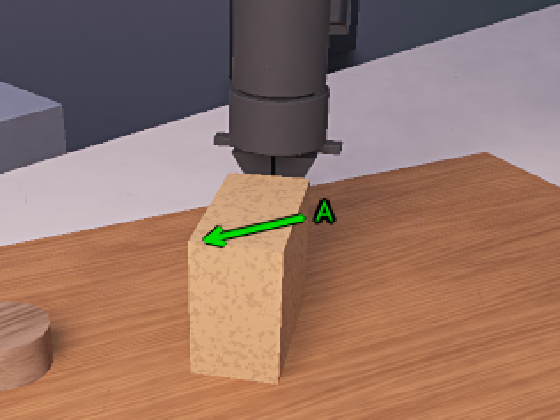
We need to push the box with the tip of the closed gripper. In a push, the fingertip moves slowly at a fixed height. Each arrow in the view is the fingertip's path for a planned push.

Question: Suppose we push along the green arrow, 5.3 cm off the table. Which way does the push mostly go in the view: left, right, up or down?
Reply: left

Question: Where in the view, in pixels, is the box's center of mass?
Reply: (252, 272)

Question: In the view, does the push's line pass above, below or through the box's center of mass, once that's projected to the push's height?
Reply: Above it

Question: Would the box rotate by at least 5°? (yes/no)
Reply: yes
